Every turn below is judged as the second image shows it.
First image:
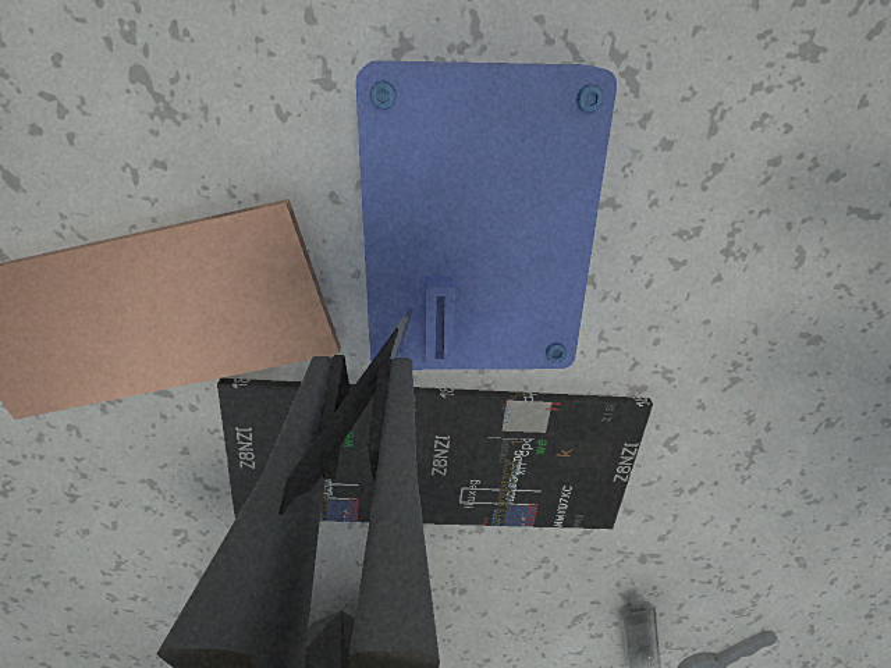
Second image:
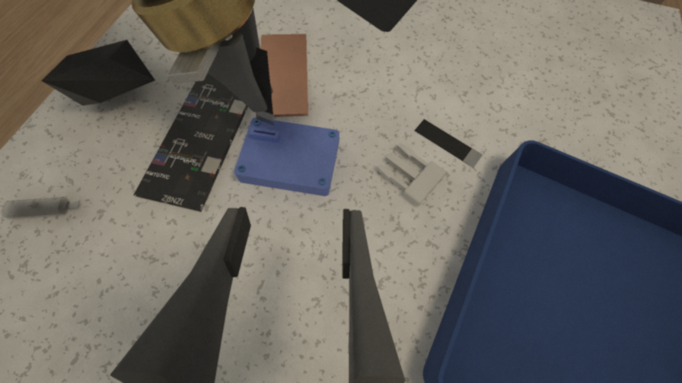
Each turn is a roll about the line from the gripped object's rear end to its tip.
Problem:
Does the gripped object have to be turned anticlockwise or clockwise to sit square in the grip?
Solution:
Anticlockwise
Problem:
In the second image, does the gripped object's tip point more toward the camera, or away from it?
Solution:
Away
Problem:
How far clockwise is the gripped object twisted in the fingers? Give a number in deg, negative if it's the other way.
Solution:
+17
